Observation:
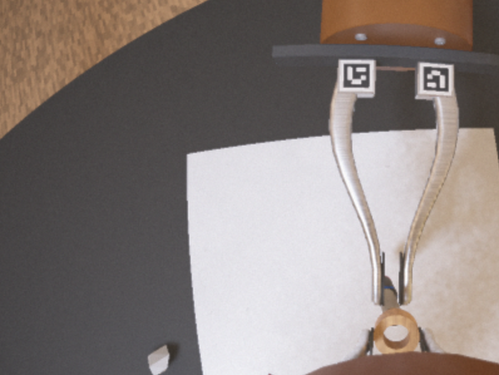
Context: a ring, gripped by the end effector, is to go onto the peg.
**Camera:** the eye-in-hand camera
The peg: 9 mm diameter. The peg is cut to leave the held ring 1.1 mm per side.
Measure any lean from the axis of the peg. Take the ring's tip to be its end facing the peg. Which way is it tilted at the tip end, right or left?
right
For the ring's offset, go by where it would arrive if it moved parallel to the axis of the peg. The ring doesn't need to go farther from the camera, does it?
No, it doesn't.
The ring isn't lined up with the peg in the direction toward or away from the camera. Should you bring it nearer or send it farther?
Nearer
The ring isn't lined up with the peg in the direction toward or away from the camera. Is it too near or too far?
Too far
